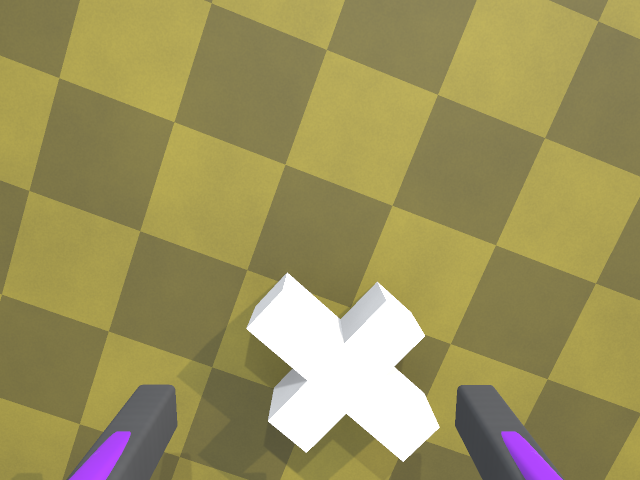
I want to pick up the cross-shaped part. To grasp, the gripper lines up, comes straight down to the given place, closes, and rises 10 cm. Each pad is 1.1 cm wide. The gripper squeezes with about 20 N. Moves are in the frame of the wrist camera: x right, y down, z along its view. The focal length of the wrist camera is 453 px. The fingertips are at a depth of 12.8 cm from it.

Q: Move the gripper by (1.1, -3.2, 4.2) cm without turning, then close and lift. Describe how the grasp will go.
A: It slips out as the fingers close.
